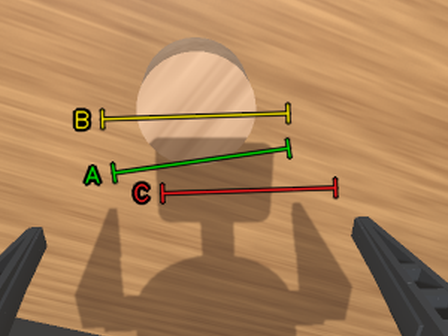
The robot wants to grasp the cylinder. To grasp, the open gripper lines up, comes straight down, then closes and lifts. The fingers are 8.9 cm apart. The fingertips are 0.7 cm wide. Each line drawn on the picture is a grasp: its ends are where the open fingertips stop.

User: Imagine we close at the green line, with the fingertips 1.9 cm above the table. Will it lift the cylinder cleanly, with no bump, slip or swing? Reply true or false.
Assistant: false
